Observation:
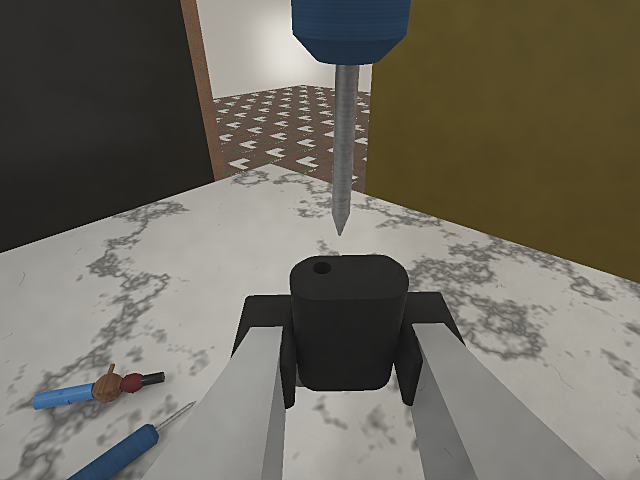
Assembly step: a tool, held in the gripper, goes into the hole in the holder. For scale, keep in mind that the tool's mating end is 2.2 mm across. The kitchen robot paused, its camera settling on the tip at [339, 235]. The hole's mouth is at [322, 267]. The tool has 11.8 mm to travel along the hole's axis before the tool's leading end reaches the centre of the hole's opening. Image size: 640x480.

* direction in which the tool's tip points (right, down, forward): [0.00, 0.79, 0.62]
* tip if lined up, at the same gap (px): [321, 205]
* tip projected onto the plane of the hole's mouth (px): [337, 300]
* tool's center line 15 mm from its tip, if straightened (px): [342, 113]
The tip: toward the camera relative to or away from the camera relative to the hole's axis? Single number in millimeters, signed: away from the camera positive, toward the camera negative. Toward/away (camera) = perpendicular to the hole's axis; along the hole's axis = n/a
-7.3
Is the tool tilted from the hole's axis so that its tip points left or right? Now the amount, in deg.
1° left
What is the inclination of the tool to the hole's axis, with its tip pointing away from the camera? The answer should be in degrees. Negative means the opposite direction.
1
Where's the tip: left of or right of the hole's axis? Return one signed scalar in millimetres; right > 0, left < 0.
2.5
